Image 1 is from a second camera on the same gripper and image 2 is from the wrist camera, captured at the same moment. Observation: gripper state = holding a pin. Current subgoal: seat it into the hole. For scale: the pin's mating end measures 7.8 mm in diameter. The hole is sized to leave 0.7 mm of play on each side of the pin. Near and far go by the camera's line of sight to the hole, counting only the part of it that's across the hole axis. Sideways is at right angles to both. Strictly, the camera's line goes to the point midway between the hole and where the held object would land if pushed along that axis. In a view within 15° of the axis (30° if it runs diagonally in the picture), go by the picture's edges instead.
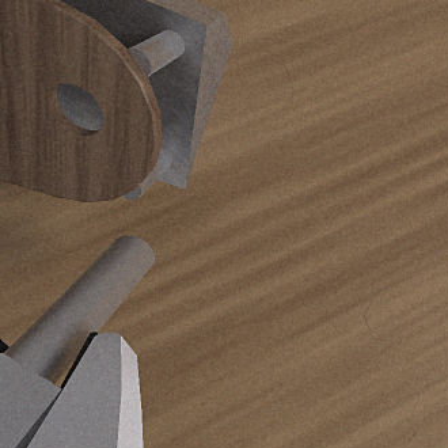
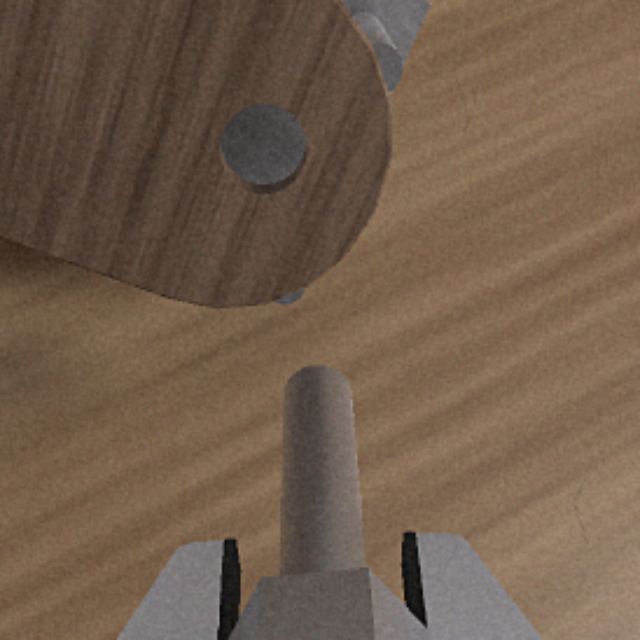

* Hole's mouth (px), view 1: (75, 110)
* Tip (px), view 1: (134, 252)
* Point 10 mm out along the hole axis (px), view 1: (45, 128)
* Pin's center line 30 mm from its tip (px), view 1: (44, 352)
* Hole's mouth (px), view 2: (263, 150)
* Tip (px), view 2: (317, 395)
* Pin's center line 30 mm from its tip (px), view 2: (322, 566)
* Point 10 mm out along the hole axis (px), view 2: (265, 181)
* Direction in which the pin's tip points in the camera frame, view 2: [0.02, -0.62, 0.78]
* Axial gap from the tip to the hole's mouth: 8.9 mm
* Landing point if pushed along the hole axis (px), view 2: (312, 358)
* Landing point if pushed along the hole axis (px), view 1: (152, 231)
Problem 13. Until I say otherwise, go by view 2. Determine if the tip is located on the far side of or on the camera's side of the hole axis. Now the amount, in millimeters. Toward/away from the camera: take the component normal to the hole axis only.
Far side, 25.0 mm
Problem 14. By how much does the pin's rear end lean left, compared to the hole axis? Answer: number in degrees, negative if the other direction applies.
3
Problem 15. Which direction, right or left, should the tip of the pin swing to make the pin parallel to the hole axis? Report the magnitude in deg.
Left, 3 deg
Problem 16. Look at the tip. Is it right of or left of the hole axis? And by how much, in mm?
Right, 3.2 mm
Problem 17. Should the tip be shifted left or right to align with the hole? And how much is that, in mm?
Left, 3.2 mm
